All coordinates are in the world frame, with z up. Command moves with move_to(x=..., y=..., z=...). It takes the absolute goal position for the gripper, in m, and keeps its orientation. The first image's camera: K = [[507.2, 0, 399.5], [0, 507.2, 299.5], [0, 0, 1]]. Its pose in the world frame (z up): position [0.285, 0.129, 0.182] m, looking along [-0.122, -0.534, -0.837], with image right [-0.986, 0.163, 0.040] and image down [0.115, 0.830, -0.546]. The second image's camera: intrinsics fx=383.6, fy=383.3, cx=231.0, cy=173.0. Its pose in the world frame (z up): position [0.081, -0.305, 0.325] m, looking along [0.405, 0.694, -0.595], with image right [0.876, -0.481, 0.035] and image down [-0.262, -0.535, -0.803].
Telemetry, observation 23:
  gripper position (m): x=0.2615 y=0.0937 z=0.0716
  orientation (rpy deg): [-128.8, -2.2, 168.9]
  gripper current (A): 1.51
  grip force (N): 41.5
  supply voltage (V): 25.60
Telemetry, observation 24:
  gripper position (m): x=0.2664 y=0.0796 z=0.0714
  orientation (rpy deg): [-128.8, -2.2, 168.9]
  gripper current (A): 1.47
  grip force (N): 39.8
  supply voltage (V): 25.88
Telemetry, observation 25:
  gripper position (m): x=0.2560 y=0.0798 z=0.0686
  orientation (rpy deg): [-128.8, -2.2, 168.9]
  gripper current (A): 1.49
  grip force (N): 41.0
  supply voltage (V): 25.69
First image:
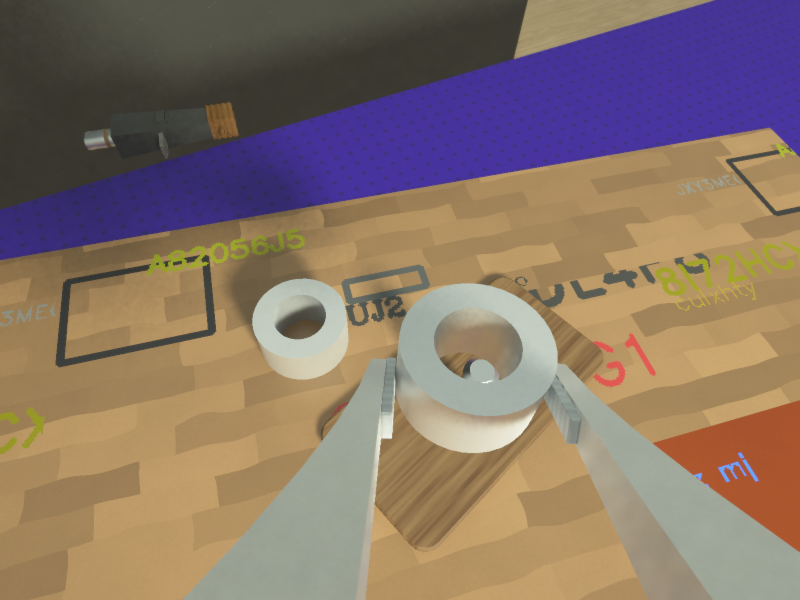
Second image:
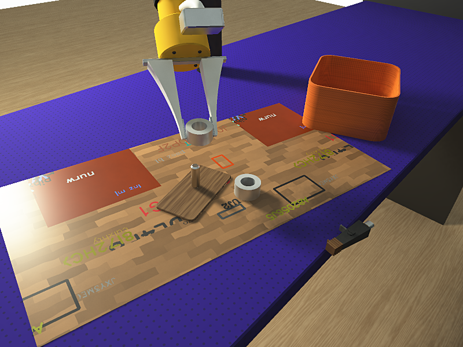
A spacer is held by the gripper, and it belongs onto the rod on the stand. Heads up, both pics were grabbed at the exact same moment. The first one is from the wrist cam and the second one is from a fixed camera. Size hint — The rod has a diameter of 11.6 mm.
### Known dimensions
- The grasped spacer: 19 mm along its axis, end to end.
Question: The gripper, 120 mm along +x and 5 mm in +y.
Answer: move_to(x=0.3760, y=0.0848, z=0.0686)
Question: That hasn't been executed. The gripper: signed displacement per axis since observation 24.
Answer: x=-0.0104 y=0.0002 z=-0.0028
